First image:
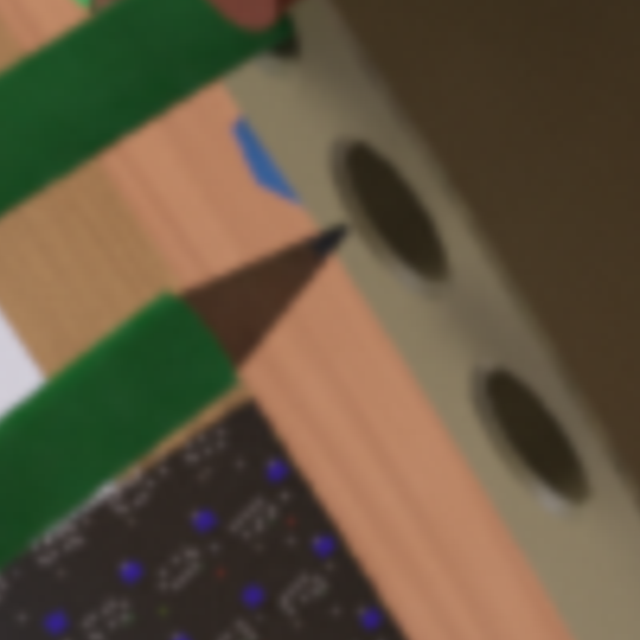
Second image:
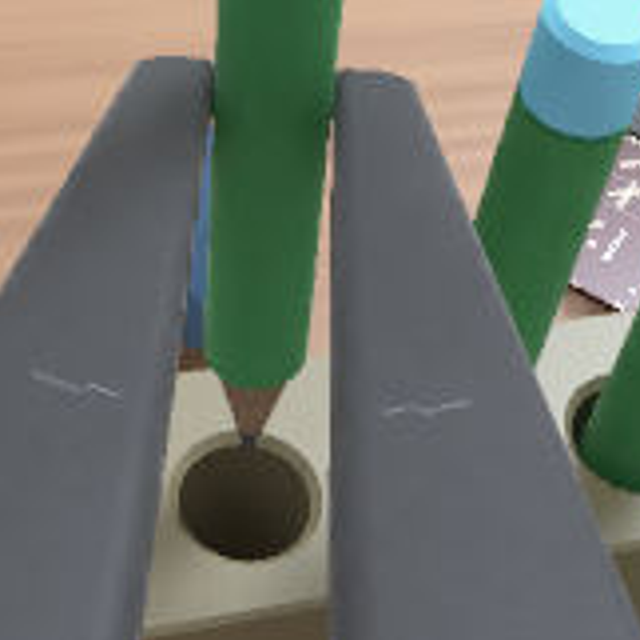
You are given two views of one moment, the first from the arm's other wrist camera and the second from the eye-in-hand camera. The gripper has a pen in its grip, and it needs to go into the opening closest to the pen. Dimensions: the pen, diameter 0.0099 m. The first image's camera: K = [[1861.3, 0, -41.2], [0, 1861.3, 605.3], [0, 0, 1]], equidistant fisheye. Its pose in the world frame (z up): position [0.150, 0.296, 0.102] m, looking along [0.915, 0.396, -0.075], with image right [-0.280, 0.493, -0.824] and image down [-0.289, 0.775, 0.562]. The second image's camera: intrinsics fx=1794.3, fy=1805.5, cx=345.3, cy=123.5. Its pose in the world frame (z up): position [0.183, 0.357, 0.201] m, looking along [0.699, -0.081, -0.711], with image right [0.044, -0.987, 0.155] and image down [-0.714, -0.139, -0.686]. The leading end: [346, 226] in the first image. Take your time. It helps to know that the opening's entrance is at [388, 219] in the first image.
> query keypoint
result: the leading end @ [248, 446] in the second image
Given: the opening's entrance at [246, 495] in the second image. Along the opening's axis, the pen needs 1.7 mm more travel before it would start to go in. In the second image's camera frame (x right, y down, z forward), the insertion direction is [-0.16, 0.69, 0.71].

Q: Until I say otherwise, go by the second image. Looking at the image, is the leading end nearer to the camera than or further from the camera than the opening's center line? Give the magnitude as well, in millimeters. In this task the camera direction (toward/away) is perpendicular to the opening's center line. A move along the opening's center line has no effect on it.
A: 5 mm further

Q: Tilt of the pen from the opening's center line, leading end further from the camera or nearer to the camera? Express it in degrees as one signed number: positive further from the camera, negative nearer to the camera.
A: -1

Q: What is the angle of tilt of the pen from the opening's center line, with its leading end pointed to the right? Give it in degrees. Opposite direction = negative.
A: 5

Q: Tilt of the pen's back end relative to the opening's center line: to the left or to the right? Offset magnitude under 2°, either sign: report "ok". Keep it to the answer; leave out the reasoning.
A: Left
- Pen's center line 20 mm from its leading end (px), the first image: [160, 369]
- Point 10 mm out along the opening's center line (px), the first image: [292, 283]
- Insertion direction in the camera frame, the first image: [0.82, -0.56, 0.07]
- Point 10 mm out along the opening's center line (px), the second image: [257, 439]
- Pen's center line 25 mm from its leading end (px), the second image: [260, 285]
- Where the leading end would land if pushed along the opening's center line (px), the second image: [246, 455]
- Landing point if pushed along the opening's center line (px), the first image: [362, 216]

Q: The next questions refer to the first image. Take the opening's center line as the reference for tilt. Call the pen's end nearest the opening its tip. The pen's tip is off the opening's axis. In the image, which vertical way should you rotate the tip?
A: Down

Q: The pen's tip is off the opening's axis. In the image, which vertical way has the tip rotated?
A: Up
